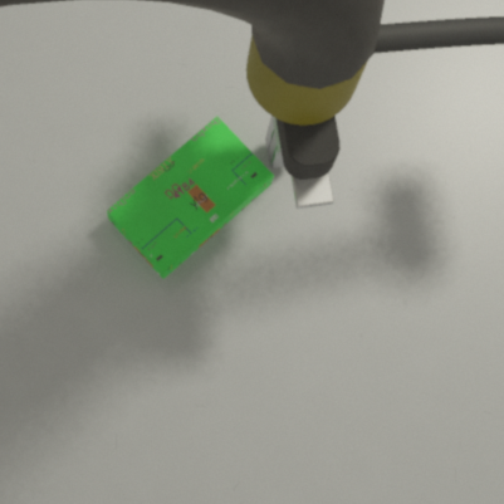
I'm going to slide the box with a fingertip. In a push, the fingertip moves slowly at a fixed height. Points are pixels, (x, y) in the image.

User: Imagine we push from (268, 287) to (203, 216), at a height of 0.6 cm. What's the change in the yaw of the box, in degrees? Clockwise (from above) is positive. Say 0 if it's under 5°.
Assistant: 0
